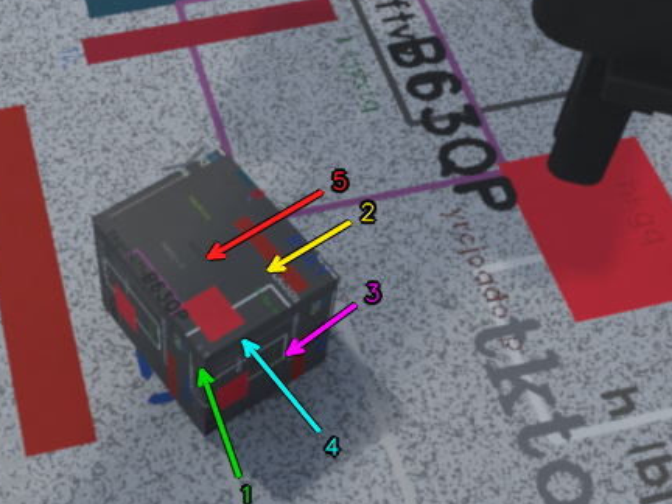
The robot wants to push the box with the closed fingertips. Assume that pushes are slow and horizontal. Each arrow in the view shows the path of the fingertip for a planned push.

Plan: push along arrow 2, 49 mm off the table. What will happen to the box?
It slides, and turns clockwise by about 20° (seen from above).
